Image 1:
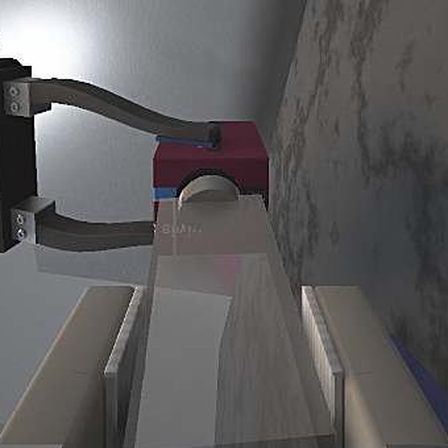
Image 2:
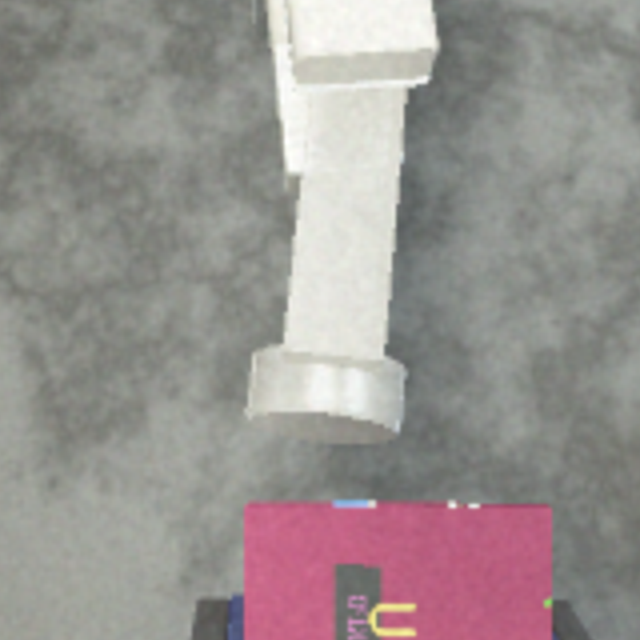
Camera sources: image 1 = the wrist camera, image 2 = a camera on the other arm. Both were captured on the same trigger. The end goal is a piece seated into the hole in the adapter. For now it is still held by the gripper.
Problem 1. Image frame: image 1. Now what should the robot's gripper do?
Tilt the piece's rear end 2 degrees left and 6 degrees towards the camera, pivoting on its tip. Shift the piece 5.8 mm away from the camera. Then slide it straight in.
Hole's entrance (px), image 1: (209, 200)
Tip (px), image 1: (210, 202)
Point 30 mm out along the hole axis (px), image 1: (209, 246)
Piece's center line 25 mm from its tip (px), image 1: (214, 253)
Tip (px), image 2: (322, 428)
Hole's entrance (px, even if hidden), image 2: (363, 517)
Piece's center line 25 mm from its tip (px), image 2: (338, 268)
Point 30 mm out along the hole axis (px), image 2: (361, 316)
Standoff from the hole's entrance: 13.1 mm
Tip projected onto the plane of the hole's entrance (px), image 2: (323, 517)
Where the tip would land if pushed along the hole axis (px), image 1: (210, 186)
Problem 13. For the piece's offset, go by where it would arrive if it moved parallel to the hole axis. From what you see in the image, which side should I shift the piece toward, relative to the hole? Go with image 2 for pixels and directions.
The right
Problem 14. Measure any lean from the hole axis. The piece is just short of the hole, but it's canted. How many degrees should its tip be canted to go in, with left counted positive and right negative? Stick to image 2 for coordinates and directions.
-6°
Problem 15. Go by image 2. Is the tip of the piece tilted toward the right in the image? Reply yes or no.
no
